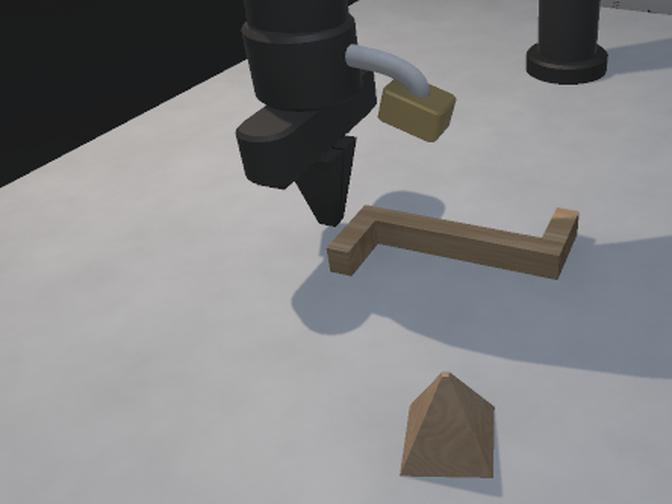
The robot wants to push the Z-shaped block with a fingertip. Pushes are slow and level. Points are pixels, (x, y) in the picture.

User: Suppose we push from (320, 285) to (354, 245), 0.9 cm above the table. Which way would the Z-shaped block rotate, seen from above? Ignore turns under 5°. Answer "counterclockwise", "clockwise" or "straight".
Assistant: clockwise
